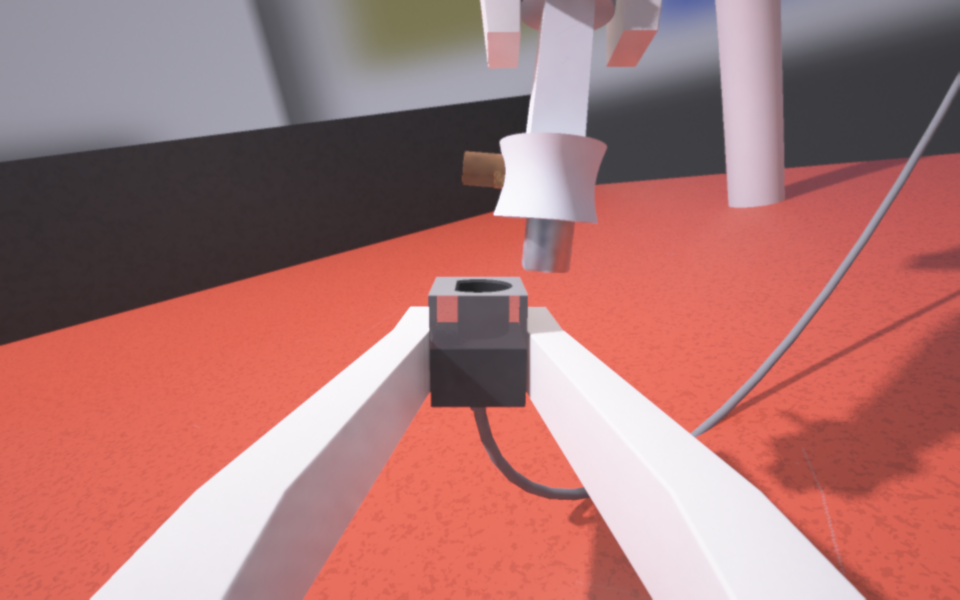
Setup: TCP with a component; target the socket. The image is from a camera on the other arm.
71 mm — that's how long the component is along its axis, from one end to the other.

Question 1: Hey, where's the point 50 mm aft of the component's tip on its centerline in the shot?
(561, 52)
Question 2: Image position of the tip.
(539, 269)
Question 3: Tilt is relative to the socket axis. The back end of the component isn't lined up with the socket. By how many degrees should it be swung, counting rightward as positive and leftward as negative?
-4°
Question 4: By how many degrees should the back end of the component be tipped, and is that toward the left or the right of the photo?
4°, toward the left.
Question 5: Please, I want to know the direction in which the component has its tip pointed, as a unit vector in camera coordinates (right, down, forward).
[-0.08, 0.99, 0.15]
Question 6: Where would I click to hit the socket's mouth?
(478, 285)
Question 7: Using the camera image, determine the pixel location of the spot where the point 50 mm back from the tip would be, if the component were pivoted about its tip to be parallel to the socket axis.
(545, 46)
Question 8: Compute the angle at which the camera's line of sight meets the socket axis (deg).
78°
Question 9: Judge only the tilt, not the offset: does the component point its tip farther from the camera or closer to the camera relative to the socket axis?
closer
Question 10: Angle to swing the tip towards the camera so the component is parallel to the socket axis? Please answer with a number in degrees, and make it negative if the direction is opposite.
-4
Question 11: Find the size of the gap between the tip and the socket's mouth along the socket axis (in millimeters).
5.4 mm
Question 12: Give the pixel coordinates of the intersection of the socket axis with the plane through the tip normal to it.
(478, 265)
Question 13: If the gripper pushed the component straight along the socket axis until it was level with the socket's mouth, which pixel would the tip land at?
(539, 290)
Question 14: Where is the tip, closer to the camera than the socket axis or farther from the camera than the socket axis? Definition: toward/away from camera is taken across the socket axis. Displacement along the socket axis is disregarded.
closer
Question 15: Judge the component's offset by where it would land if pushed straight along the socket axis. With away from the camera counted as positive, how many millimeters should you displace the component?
5.6 mm
